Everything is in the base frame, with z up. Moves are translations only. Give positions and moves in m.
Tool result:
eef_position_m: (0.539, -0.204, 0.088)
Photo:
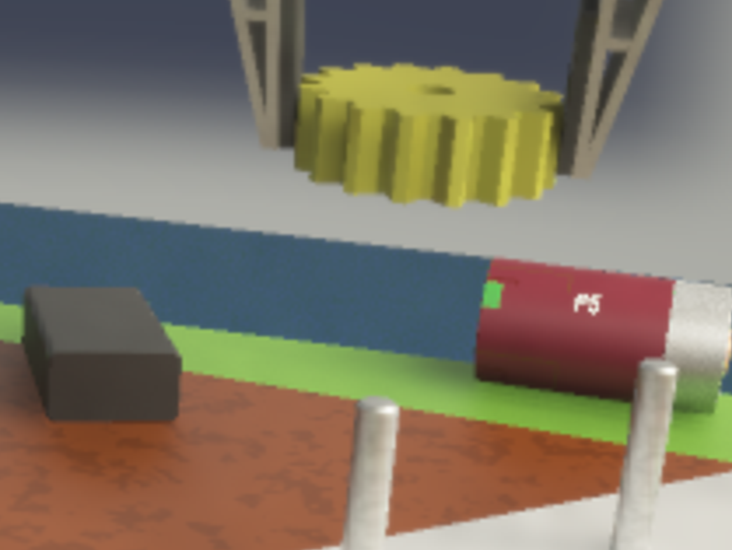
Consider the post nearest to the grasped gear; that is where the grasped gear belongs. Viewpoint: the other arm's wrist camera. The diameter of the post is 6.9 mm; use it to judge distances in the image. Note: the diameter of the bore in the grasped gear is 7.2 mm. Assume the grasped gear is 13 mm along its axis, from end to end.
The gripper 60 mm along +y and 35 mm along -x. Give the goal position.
(0.504, -0.144, 0.088)
